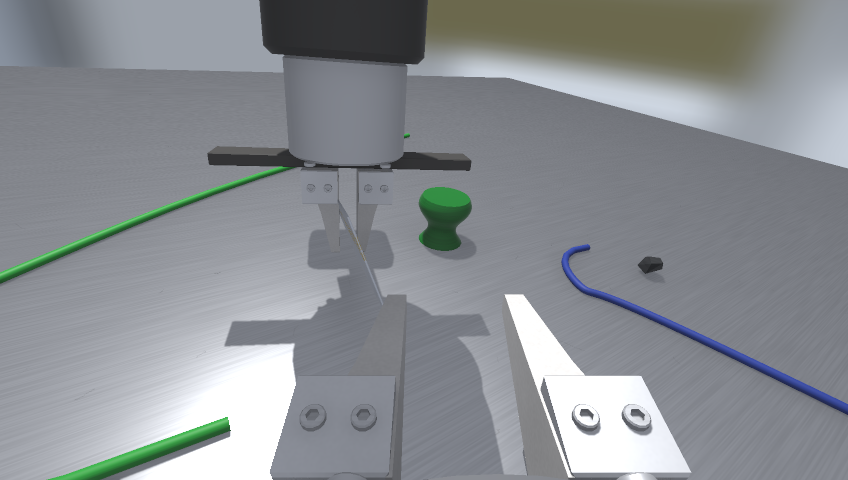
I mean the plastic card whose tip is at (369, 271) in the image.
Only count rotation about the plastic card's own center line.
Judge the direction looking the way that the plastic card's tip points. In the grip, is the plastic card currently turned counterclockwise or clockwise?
clockwise
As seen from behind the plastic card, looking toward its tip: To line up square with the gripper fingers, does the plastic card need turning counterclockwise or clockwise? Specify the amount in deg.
counterclockwise, 20 degrees
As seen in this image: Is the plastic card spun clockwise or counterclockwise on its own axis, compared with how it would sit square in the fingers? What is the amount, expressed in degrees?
counterclockwise, 20 degrees
